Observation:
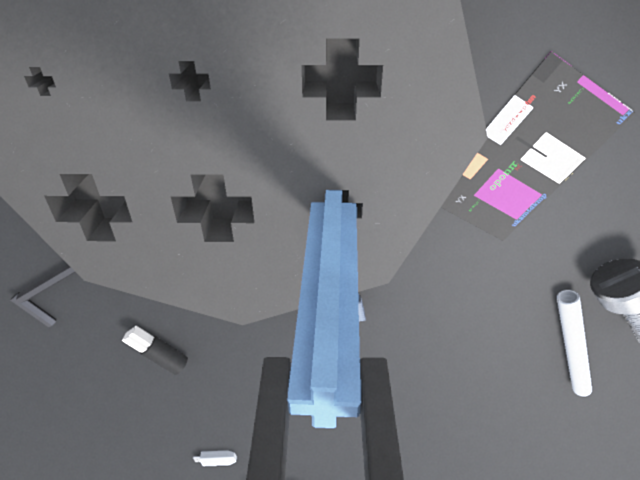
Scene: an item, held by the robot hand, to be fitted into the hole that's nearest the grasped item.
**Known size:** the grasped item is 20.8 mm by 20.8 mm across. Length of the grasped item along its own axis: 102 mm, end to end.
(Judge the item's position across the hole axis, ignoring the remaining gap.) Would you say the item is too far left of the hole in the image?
Yes

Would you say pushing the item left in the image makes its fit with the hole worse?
Yes

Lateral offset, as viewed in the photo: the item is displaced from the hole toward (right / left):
Left

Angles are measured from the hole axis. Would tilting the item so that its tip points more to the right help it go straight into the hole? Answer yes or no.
no

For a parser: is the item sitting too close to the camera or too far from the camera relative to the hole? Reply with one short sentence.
It is too close to the camera.

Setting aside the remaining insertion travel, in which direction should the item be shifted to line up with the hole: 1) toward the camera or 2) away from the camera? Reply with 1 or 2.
2

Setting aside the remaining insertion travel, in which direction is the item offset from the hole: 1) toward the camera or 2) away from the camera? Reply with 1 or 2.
1

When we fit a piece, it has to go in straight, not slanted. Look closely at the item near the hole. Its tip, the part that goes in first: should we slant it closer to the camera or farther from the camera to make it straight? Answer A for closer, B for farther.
B

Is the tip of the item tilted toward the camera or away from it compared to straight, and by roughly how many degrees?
Toward the camera, 2°

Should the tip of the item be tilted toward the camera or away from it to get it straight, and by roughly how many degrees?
Away from the camera, 2°
